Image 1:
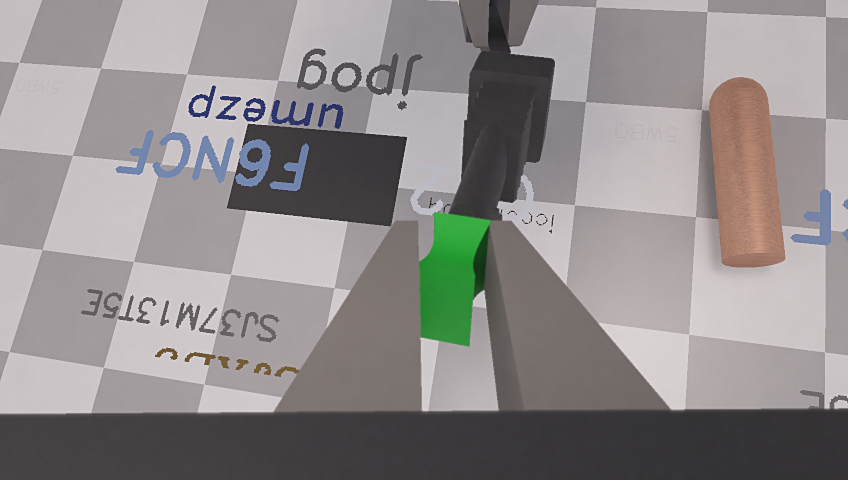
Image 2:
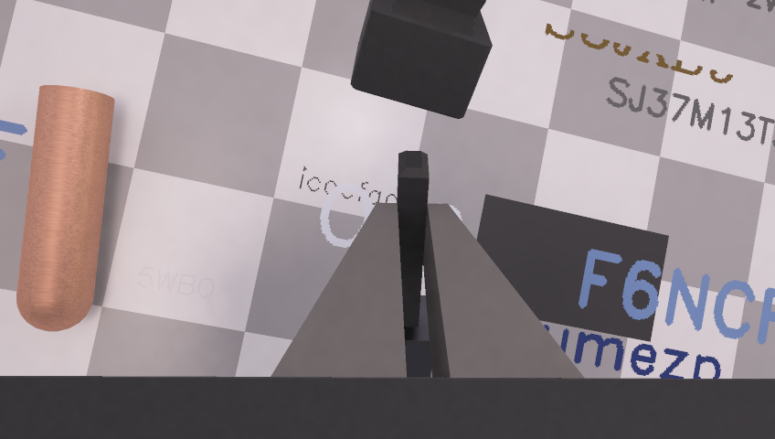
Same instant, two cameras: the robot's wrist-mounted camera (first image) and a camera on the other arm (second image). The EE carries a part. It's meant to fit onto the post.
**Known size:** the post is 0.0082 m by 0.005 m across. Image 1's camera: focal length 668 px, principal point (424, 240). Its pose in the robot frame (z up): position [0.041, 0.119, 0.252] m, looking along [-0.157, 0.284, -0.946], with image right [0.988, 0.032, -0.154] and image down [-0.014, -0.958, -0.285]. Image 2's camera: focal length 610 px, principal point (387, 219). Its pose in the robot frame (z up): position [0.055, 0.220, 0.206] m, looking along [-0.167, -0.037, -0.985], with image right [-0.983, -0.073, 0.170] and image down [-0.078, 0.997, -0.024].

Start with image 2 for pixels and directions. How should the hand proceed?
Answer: Tilt the part's tail end 15 degrees to the left, pivoting on its leading end. Move the part 1.7 mm to the right and 0.8 mm nearer to the camera. Then slide it straight on.
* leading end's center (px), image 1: (513, 96)
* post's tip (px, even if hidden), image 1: (499, 69)
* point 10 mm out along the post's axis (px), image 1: (504, 86)
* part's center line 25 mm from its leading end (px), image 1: (495, 148)
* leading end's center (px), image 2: (407, 78)
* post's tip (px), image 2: (413, 159)
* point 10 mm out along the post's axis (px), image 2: (416, 102)
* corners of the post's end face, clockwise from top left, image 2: (405, 150), (421, 151), (422, 167), (405, 167)
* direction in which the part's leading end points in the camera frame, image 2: [-0.28, 0.79, 0.55]
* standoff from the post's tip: 13.6 mm
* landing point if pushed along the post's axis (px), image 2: (403, 156)
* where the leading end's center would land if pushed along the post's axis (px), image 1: (506, 72)
